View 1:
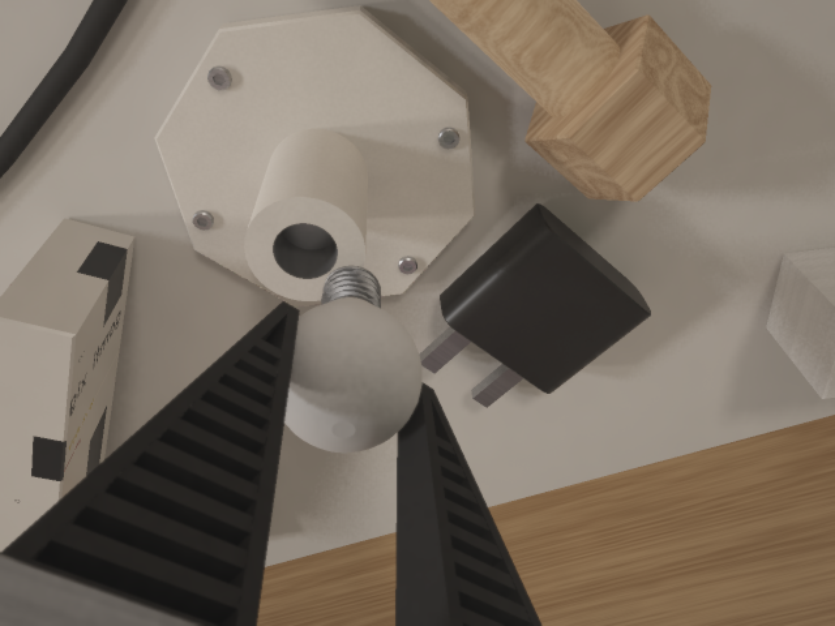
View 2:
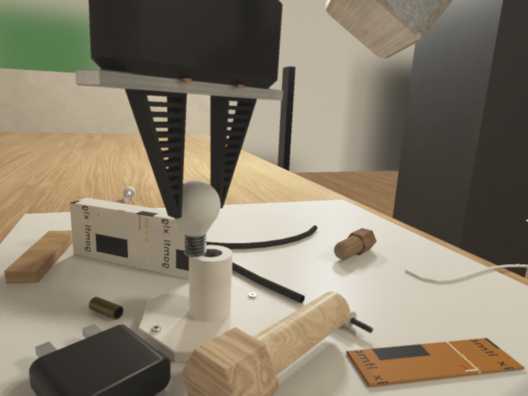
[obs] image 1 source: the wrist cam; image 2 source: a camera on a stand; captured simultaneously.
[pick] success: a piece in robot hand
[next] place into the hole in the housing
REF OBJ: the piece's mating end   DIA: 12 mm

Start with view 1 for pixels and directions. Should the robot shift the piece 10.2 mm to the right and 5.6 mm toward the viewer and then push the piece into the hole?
Not yet. That move goes the wrong way. Shift the piece 10.2 mm to the left and 5.6 mm toward the viewer. Then guide it straight in.
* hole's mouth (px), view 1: (305, 251)
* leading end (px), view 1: (352, 288)
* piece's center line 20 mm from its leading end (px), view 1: (348, 349)
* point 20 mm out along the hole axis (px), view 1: (295, 308)
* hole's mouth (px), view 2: (210, 252)
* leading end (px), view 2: (195, 253)
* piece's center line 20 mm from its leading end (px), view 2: (195, 218)
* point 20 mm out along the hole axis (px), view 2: (211, 219)
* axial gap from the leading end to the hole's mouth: 2.9 mm
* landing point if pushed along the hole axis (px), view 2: (195, 258)
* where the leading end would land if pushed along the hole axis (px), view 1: (352, 281)

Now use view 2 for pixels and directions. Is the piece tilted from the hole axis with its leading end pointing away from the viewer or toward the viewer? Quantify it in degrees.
0°
